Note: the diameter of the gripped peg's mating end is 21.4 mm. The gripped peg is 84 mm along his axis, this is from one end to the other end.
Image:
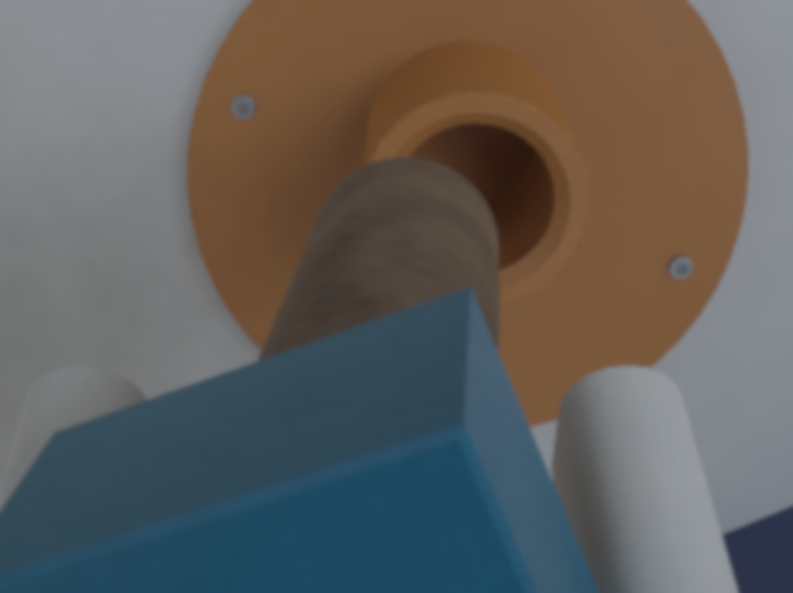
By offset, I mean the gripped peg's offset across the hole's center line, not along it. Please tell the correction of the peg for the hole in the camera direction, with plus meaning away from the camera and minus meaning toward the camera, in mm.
+6.6 mm
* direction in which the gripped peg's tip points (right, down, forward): [0.11, -0.30, 0.95]
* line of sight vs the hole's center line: 19°
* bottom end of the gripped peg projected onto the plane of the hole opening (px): (407,165)
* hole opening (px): (474,204)
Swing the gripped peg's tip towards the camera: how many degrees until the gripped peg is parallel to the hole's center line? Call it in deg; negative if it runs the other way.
1
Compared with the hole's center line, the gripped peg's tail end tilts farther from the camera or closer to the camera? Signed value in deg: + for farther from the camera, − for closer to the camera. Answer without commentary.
-1
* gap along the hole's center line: 29.9 mm
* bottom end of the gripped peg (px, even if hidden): (406,240)
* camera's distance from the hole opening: 18.0 cm
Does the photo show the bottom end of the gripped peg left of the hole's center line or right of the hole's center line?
left
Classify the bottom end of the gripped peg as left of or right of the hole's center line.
left
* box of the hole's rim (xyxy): [394, 127, 556, 279]
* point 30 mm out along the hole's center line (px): (487,286)
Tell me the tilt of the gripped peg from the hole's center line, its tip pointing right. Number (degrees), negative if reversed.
4
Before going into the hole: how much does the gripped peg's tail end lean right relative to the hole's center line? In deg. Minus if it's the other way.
-4
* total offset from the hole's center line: 11.2 mm
